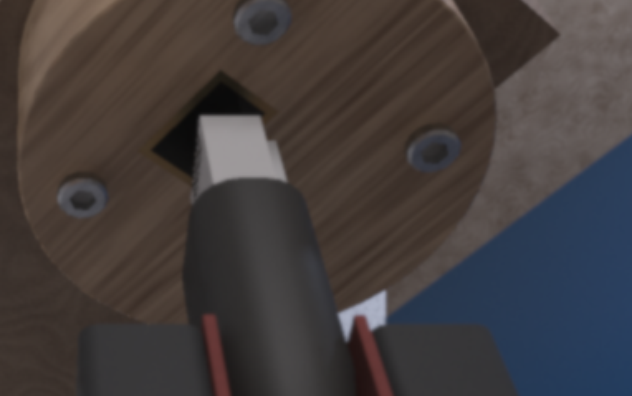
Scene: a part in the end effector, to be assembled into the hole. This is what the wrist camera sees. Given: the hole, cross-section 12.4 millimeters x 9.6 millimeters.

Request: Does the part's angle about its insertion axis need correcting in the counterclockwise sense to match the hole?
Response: No.

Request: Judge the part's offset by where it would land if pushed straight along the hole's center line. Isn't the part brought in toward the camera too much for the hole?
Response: Yes

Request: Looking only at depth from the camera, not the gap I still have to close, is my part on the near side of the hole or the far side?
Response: It's on the near side.

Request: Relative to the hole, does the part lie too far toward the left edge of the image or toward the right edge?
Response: It lies too far toward the right edge.

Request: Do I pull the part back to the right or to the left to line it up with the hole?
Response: left

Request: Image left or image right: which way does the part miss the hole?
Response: Image right
